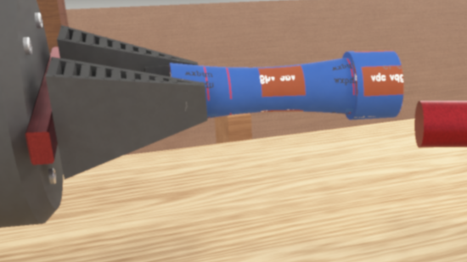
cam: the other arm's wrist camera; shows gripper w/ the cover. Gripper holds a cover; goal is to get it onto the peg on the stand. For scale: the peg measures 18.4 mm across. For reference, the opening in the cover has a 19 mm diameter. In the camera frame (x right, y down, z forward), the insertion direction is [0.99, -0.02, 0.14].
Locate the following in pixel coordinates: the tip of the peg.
(418, 124)

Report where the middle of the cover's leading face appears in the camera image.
(392, 84)

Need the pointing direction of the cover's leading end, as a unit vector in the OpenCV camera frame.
[0.95, -0.10, 0.29]

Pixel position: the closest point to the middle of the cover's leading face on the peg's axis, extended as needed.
(390, 124)

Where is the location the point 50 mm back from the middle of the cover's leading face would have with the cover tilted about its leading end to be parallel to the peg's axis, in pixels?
(259, 83)

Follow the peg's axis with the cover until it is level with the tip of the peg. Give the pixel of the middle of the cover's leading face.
(422, 84)

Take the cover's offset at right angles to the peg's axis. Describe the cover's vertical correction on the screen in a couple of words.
Move it down

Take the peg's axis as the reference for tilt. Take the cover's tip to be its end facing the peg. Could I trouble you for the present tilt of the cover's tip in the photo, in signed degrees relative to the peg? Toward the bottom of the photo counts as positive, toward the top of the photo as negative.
-3°

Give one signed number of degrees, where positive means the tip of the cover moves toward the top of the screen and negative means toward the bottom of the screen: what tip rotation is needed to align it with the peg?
-3

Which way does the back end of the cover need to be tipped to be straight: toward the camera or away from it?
The back end needs to be tipped away from the camera.

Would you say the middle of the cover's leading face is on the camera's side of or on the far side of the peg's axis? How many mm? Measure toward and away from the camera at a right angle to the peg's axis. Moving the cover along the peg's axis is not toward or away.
Camera's side, 6.0 mm
